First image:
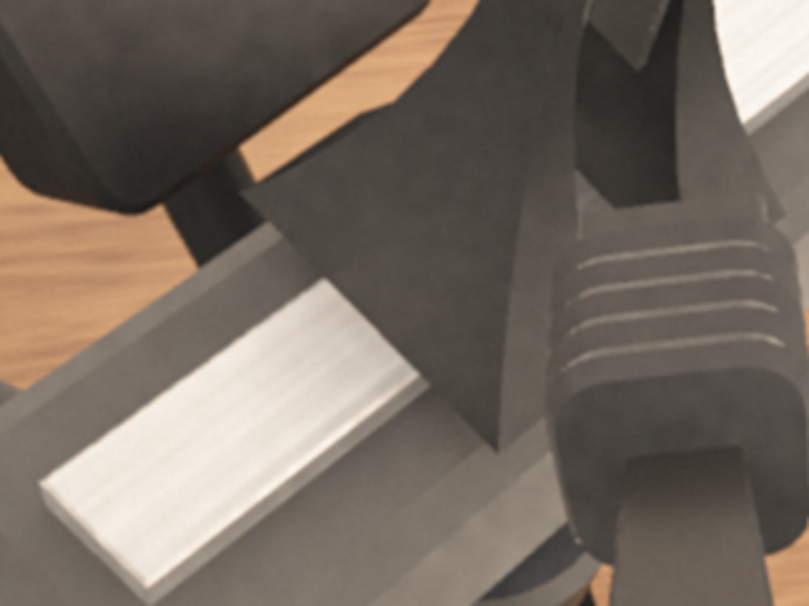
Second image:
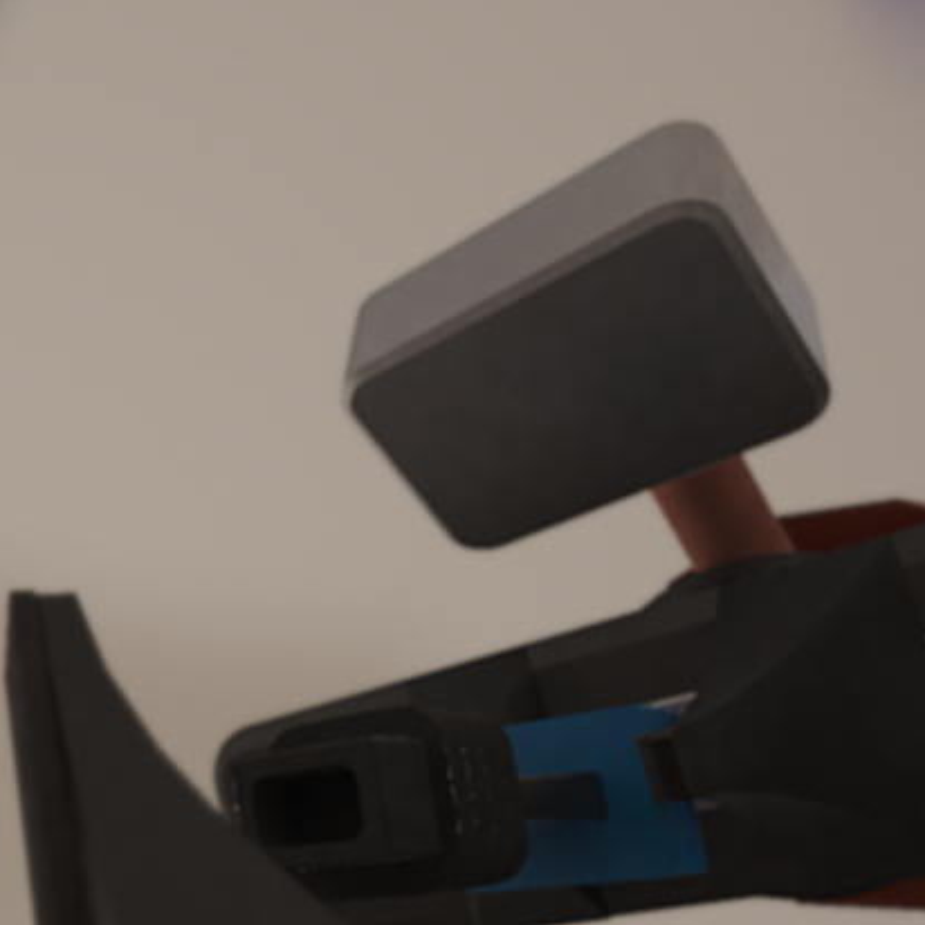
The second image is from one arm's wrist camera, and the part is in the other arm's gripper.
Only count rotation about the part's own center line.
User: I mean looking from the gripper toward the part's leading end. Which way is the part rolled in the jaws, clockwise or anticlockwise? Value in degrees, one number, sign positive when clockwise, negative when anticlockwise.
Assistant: -5
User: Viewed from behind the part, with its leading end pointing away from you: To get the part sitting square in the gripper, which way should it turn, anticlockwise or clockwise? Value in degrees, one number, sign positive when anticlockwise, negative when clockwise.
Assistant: -5
